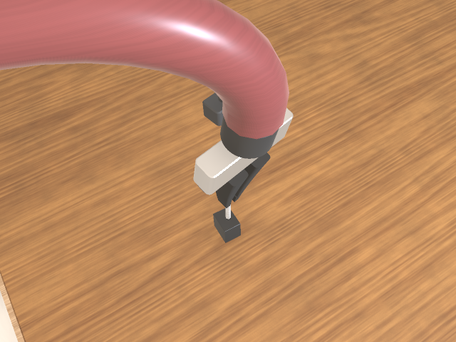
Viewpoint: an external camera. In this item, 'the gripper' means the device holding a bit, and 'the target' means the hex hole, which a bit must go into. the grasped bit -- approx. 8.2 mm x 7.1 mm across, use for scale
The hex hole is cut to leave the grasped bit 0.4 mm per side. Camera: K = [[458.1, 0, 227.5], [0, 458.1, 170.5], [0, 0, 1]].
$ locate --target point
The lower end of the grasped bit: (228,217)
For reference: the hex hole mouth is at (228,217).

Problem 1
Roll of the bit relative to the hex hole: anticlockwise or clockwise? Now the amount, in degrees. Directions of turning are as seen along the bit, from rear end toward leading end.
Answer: Can't tell exactly from this view: probably between 27 deg clockwise and 20 deg anticlockwise. A closer look or another angle would help.

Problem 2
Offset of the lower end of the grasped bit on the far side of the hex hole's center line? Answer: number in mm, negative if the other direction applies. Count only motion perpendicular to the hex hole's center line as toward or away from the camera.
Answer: 0.3

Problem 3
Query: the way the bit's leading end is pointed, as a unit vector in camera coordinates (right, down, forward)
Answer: [0.01, 0.61, 0.79]

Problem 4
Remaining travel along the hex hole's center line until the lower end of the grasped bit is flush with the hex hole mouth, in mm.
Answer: Unclear at this size: about 0 to 46 mm. A closer look would settle it.

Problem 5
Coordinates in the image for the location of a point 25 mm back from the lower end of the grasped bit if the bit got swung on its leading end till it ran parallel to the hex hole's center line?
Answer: (227,207)

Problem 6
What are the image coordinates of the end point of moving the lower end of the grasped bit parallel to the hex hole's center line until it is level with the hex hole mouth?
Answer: (228,217)

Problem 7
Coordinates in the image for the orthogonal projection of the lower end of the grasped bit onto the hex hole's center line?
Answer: (228,217)
